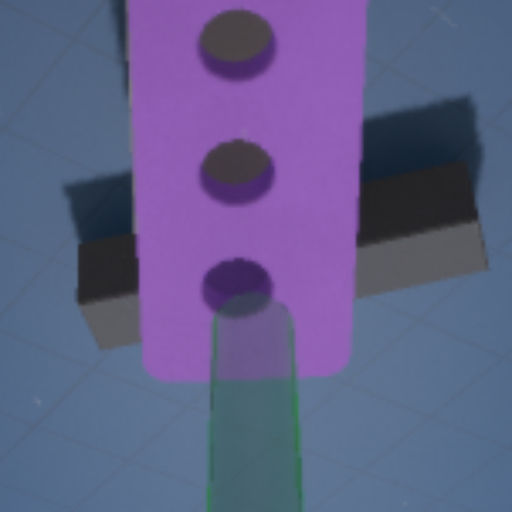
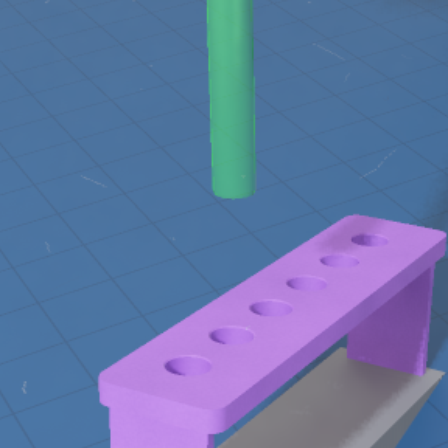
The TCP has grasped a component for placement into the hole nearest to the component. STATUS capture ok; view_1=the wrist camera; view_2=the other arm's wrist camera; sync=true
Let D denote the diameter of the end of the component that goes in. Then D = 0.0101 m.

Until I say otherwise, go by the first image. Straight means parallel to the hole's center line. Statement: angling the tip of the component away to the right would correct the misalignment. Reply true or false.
false
